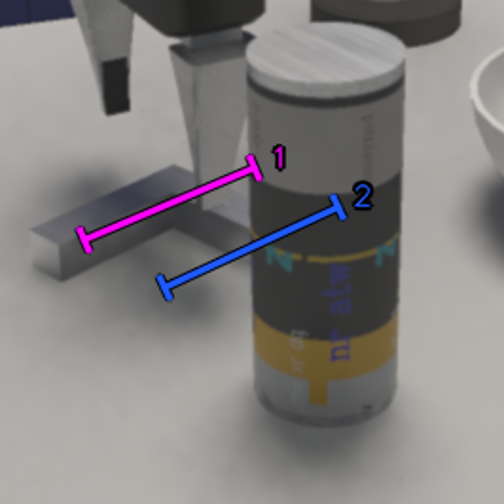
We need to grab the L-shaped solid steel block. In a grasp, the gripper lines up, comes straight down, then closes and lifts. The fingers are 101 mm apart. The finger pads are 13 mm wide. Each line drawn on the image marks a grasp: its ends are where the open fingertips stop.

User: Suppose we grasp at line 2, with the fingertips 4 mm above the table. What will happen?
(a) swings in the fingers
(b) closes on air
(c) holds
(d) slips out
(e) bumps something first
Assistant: c
